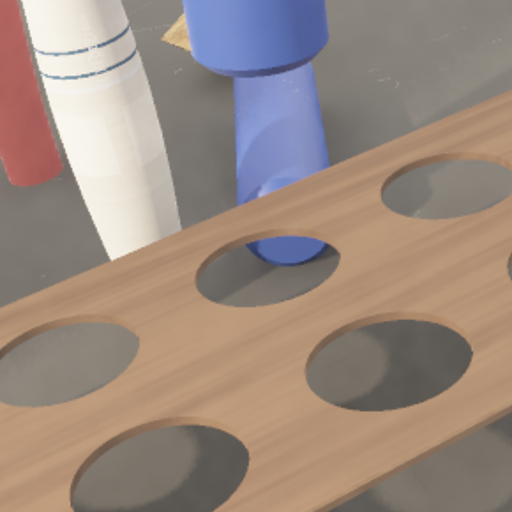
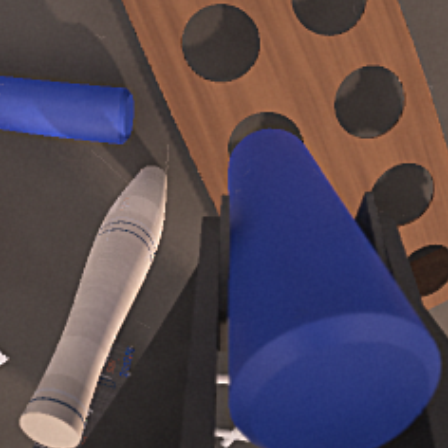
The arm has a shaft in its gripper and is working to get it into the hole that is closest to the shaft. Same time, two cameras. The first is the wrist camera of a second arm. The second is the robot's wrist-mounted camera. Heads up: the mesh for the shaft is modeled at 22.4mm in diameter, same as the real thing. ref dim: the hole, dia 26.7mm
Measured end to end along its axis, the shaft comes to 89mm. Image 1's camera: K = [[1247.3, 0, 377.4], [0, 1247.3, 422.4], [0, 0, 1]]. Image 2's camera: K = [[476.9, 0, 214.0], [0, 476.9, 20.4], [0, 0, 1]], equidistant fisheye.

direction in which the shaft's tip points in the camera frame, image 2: [0.03, 0.01, 1.00]
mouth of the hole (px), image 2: [266, 148]
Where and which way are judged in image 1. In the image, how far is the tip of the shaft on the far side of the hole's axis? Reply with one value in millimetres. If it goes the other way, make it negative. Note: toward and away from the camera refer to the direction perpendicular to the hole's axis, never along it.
2
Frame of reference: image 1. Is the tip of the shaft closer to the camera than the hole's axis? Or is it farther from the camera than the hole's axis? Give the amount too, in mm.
farther, 2 mm
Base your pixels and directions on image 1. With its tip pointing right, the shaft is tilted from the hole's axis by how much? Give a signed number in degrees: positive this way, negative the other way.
-3.9
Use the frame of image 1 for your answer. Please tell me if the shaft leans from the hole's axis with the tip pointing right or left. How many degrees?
left, 3.9°
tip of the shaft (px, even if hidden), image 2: [269, 166]
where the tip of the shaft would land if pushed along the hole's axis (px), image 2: [260, 129]
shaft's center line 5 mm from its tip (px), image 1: [257, 25]
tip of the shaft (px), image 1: [262, 55]
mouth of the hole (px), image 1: [267, 266]
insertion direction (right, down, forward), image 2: [0.03, -0.05, 1.00]
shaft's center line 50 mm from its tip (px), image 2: [294, 248]
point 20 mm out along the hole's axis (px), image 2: [270, 168]
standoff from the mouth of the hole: 37 mm
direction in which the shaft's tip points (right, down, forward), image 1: [0.08, 0.79, 0.60]
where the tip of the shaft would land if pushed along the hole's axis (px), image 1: [304, 252]
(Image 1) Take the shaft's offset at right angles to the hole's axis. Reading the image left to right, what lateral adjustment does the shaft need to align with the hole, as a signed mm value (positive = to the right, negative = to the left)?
-7 mm
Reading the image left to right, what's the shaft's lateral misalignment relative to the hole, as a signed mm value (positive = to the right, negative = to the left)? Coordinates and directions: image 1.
+7 mm
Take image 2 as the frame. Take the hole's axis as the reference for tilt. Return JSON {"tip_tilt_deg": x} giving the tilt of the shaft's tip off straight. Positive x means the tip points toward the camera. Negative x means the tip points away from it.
{"tip_tilt_deg": -3.8}
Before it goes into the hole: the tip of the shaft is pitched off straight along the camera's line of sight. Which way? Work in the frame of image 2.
Away from the lens
